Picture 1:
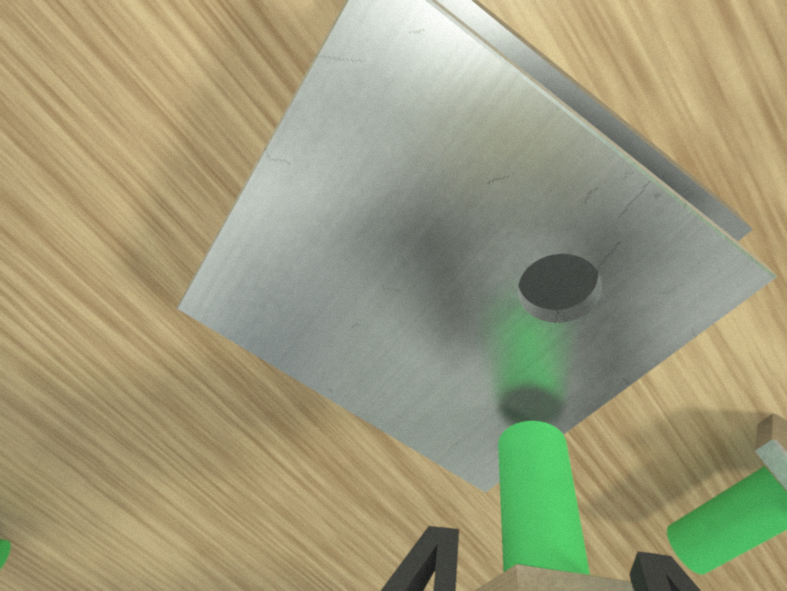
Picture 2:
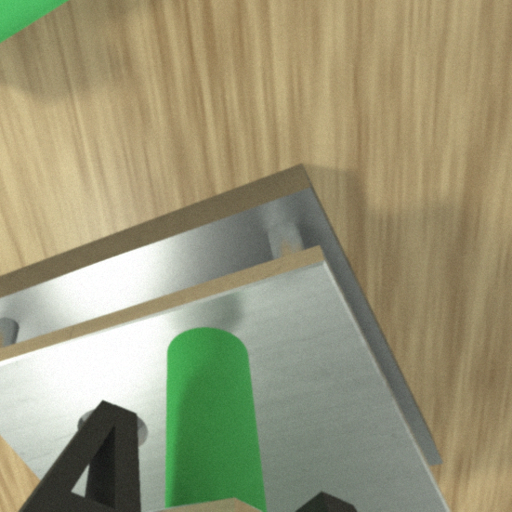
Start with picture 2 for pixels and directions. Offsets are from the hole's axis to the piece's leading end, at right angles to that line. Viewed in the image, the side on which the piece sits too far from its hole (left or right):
Right
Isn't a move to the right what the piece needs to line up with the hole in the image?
No
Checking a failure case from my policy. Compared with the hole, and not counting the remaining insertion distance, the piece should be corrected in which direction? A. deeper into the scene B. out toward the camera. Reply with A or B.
A
